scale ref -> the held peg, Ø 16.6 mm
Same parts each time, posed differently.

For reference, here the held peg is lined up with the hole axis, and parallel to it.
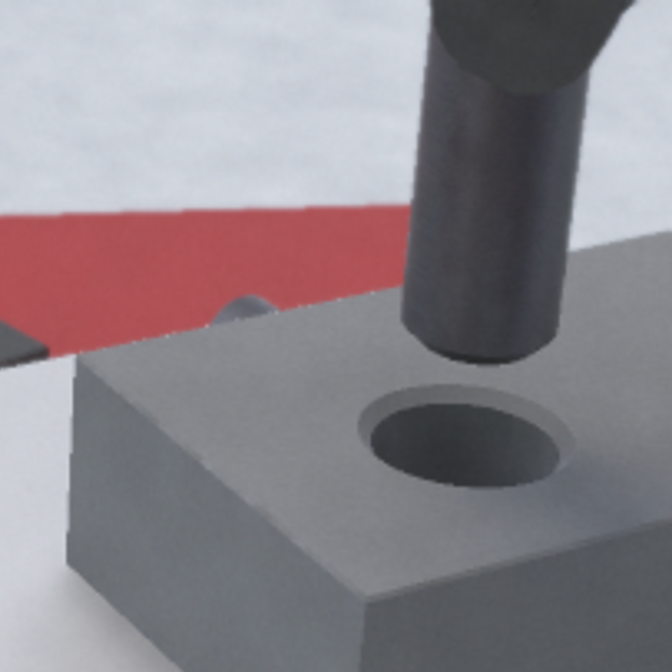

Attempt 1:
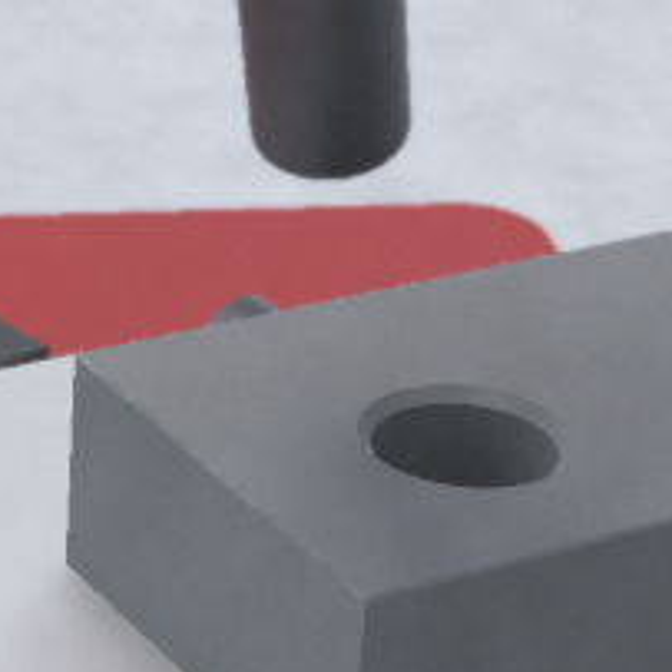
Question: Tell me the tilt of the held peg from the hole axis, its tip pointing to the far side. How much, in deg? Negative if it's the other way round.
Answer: +22

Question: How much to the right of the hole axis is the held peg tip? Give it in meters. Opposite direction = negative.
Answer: -0.0170

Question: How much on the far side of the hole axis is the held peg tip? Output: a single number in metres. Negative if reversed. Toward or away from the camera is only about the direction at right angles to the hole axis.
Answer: +0.0038

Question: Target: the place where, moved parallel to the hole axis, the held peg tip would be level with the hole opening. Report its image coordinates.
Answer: (309,402)

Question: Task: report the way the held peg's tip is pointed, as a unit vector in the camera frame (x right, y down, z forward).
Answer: [0.04, 0.57, 0.82]

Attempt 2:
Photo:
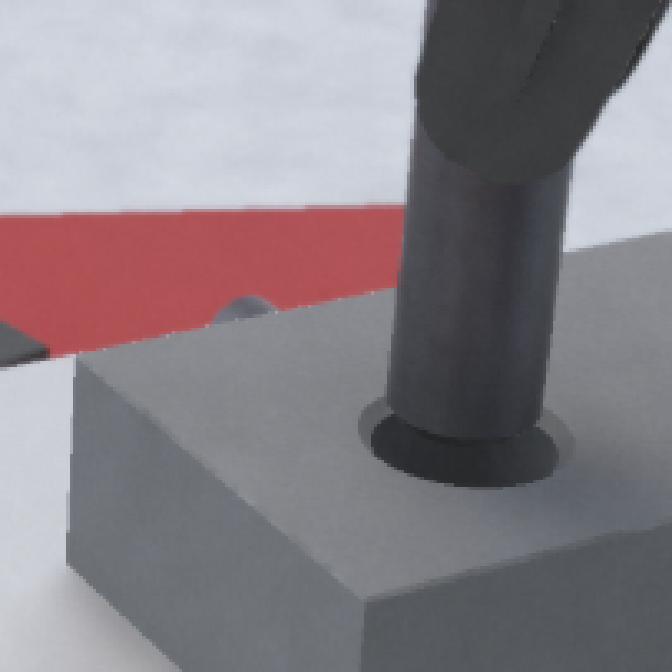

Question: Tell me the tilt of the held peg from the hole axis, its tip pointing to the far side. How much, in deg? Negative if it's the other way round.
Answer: 0

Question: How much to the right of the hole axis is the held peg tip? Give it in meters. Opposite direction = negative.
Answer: -0.0007

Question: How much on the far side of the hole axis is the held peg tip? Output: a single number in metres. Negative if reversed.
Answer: -0.0013

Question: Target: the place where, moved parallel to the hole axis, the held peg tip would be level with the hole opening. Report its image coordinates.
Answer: (459,439)

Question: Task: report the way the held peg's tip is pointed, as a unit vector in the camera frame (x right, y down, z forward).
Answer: [-0.09, 0.83, 0.55]

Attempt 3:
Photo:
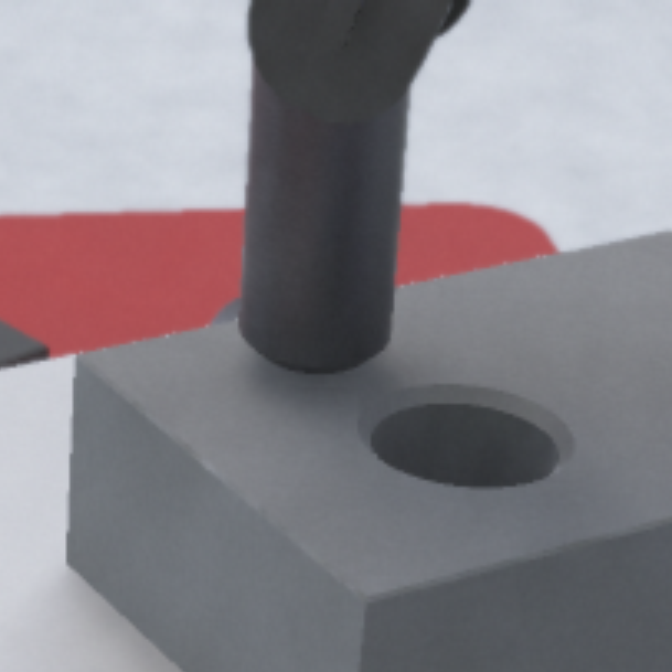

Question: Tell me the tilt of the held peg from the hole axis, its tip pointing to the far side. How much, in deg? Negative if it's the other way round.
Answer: +3

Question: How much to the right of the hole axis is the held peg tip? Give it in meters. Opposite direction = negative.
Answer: -0.0172

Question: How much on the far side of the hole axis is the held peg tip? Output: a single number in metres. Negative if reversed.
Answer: +0.0116

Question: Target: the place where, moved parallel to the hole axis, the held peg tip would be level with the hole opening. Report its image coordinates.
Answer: (311,369)

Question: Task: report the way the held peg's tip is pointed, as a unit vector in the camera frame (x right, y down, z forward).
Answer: [-0.07, 0.80, 0.59]

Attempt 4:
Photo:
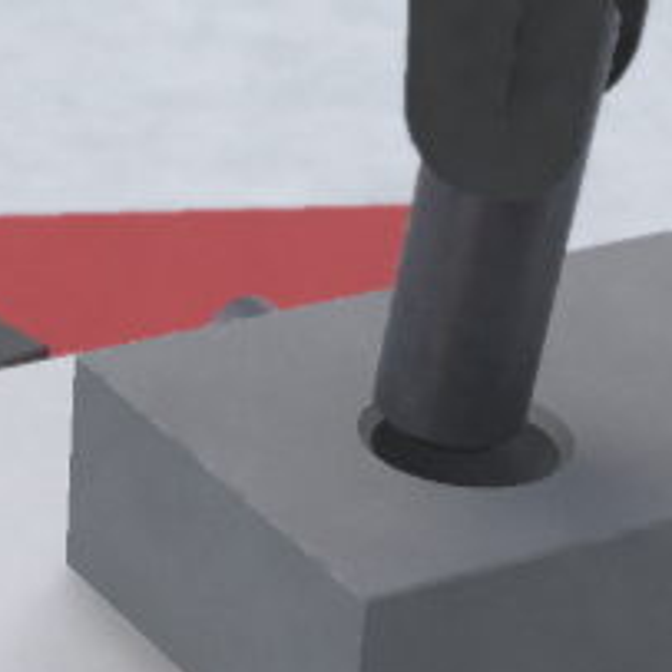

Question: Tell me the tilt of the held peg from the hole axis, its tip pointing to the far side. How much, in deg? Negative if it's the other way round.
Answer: +2

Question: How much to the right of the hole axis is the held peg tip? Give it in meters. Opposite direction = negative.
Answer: -0.0023

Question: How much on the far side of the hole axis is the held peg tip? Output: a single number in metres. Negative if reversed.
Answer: +0.0001

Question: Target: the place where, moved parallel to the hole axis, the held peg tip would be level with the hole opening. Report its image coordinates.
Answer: (444,431)

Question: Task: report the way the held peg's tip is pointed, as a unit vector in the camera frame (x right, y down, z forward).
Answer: [-0.18, 0.80, 0.57]

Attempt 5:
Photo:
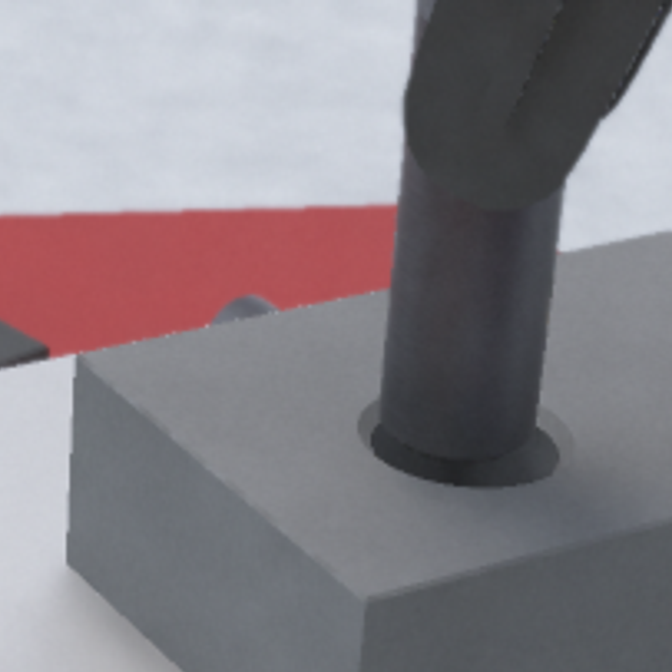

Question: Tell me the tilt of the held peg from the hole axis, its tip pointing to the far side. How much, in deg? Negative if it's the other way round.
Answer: +4

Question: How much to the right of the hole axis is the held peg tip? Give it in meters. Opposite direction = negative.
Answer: -0.0012

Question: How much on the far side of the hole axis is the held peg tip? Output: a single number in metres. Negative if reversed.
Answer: -0.0042

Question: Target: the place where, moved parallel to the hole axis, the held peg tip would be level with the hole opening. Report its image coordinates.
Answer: (453,451)

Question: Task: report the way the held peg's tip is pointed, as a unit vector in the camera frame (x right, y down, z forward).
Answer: [-0.08, 0.79, 0.60]

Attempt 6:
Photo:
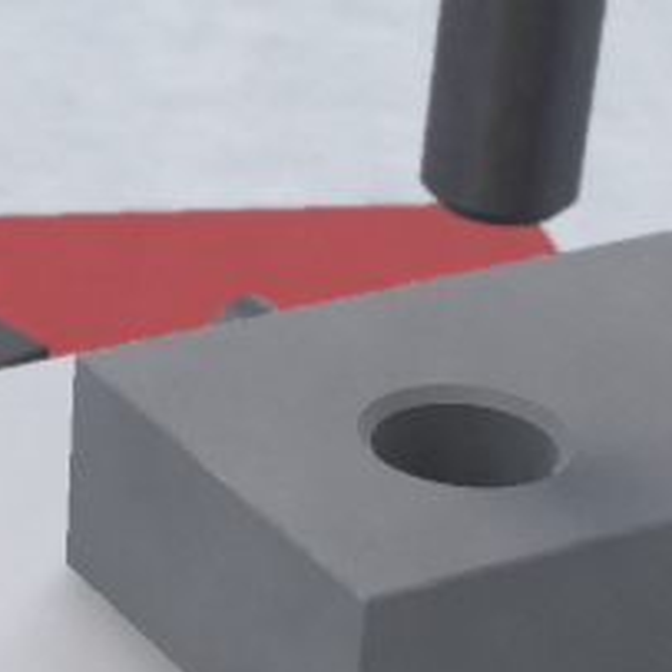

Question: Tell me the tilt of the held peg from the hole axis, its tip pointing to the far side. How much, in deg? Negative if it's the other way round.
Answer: -3

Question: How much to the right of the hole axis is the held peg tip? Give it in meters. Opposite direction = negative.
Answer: +0.0004

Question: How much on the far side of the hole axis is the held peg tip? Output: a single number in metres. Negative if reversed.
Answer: +0.0022

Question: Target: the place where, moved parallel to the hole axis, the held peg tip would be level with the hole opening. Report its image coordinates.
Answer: (471,425)

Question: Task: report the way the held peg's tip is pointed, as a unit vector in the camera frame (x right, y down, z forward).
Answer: [-0.11, 0.85, 0.51]

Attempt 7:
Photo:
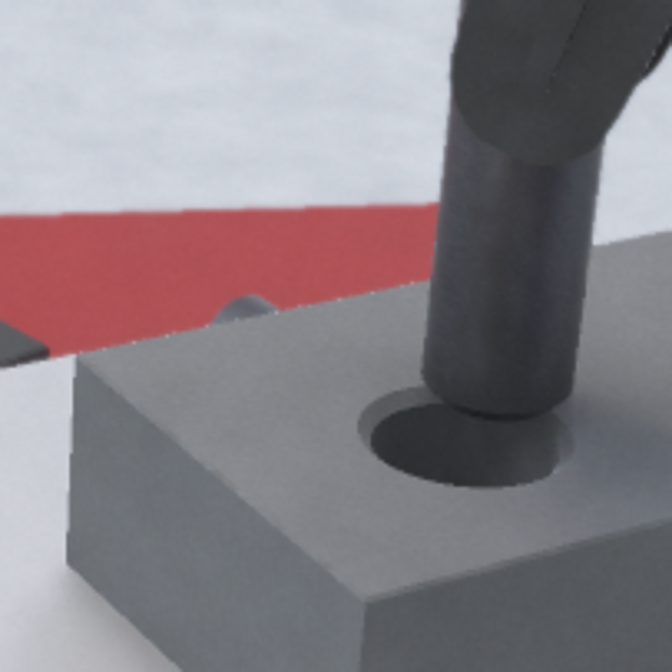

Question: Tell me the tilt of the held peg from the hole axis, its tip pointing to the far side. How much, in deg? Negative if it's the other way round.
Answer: 0

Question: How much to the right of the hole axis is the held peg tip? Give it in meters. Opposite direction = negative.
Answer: +0.0026

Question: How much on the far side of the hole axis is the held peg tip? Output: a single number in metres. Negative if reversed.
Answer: +0.0098

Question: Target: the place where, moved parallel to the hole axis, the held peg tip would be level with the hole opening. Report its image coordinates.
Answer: (495,395)

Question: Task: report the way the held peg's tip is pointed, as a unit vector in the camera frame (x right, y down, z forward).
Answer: [-0.09, 0.83, 0.55]
